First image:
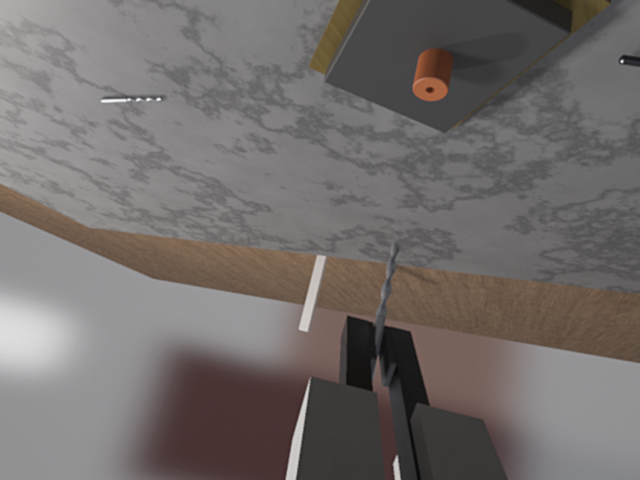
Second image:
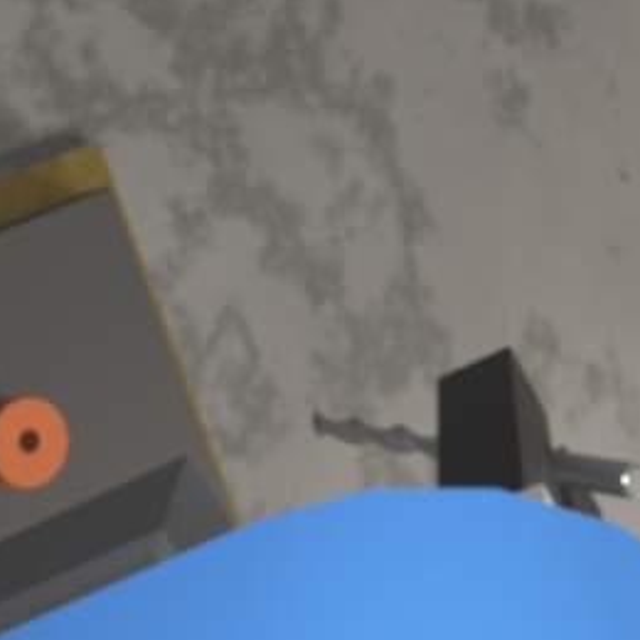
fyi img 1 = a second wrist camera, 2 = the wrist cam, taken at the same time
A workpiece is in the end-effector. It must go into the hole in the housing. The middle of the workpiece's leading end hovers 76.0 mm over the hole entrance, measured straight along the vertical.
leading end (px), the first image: (396, 243)
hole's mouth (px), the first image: (430, 90)
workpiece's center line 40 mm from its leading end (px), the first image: (376, 335)
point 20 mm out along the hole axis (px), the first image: (423, 126)
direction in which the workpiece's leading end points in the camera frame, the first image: [0.26, -0.85, 0.45]
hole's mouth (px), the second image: (29, 441)
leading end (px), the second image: (318, 423)
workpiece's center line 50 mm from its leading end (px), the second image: (575, 471)
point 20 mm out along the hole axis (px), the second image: (88, 438)
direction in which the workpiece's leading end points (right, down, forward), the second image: [-0.60, 0.05, 0.80]
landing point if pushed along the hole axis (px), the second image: (44, 436)
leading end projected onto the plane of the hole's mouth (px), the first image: (425, 93)

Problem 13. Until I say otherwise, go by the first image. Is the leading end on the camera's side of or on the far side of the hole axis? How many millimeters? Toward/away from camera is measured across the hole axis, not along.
far side, 2.6 mm

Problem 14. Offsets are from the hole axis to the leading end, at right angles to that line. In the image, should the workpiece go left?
No

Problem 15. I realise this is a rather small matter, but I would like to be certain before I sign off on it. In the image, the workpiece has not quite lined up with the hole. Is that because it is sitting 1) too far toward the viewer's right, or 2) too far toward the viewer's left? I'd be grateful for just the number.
2

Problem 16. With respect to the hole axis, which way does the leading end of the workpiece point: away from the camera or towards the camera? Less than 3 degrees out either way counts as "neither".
away
